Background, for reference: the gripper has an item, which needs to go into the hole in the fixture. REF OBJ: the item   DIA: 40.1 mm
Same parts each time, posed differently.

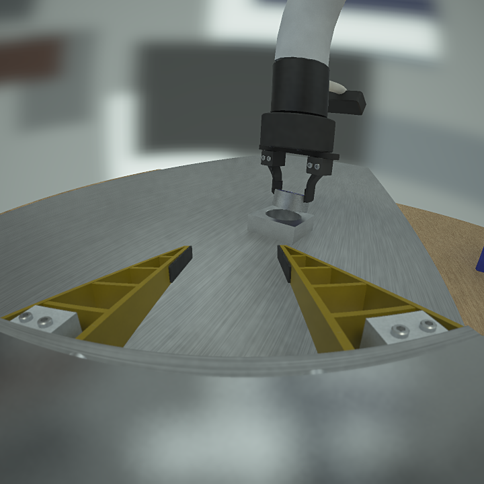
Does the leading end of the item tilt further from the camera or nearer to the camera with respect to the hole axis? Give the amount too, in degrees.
10° nearer

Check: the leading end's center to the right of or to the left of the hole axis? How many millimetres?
6 mm right

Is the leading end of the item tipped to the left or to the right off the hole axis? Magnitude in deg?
6° left
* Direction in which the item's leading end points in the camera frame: [-0.19, 0.95, 0.27]
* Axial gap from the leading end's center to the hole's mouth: 9 mm

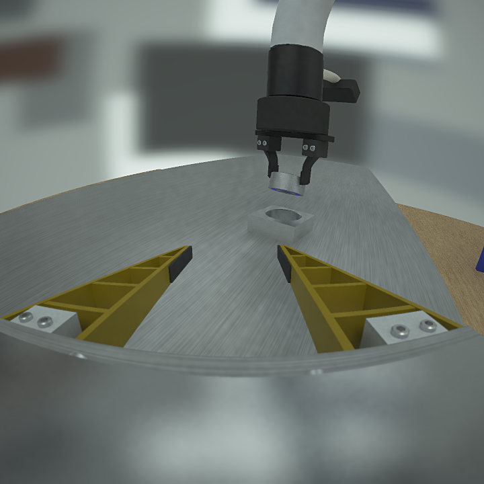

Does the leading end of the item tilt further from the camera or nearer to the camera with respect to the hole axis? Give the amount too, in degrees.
17° nearer

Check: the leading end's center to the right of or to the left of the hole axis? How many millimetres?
0 mm

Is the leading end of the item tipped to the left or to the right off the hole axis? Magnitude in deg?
7° left
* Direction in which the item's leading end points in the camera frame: [-0.21, 0.97, 0.14]
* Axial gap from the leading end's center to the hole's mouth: 26 mm

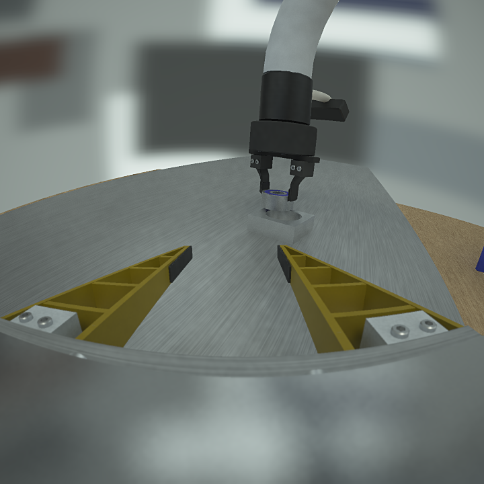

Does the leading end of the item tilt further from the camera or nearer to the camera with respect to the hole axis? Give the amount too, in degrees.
1° nearer

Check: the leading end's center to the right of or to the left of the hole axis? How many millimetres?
9 mm left

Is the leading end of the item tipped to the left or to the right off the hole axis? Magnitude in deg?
1° left
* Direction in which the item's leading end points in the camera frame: [-0.06, 0.92, 0.39]
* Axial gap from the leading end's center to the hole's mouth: 1 mm

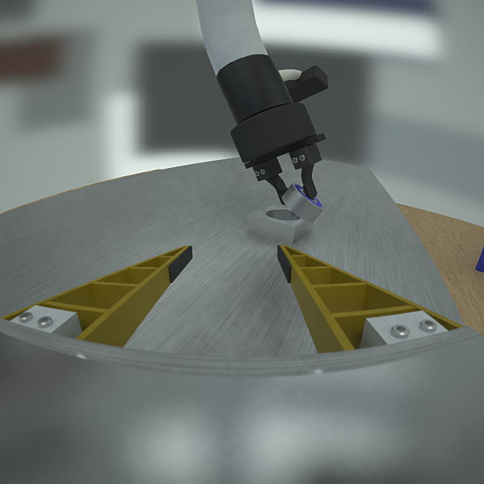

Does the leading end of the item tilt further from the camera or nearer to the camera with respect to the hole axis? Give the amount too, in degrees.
3° further

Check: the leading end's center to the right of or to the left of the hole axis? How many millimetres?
15 mm right

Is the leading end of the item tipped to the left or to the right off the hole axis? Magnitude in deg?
30° left
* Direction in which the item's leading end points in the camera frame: [-0.52, 0.70, 0.48]
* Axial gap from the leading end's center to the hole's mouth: 17 mm

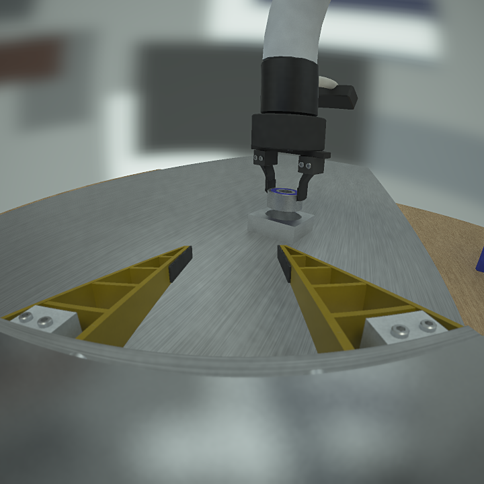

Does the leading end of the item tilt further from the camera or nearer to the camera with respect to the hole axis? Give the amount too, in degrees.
0°

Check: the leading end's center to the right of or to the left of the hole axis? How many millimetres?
0 mm

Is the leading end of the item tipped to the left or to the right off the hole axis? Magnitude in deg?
0°
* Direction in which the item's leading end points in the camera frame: [-0.04, 0.91, 0.41]
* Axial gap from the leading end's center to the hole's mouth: 9 mm

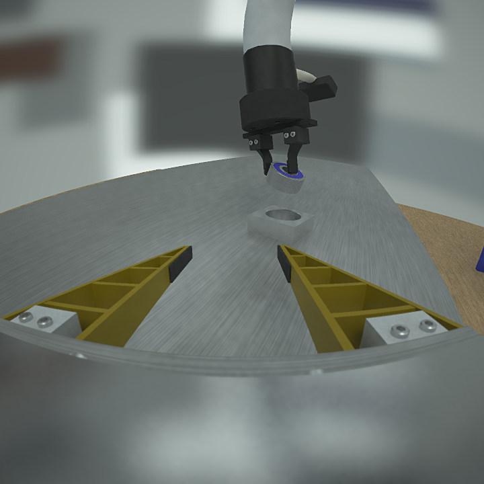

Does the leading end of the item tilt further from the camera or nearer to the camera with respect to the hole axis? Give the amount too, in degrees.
15° further

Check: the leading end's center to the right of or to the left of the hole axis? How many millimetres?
4 mm left

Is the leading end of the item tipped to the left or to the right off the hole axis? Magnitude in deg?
16° left
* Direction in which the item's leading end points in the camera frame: [-0.27, 0.71, 0.65]
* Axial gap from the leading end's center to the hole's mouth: 34 mm

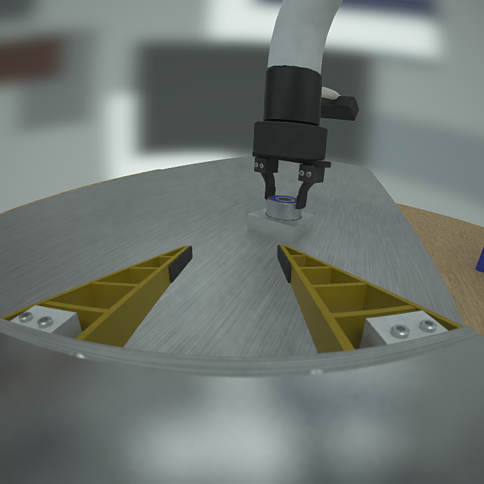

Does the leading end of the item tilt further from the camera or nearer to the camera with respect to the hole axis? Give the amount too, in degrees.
0°

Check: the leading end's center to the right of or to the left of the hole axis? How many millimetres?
0 mm

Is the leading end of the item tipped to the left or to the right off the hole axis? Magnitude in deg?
0°
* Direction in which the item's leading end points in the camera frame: [-0.05, 0.91, 0.41]
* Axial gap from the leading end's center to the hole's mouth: 0 mm

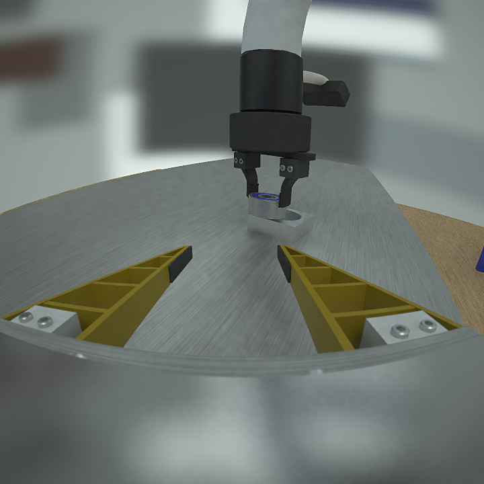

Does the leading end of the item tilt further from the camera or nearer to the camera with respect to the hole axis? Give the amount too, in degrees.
2° nearer

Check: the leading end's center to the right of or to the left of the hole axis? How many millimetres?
19 mm left

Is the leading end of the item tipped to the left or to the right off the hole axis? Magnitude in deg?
2° left
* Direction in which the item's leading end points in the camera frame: [-0.08, 0.92, 0.39]
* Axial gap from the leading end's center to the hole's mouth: 7 mm
